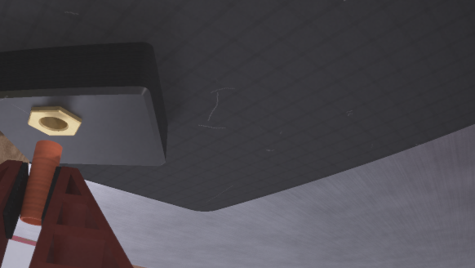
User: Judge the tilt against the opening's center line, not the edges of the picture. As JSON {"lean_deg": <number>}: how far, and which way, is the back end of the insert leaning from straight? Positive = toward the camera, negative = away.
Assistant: {"lean_deg": 3}
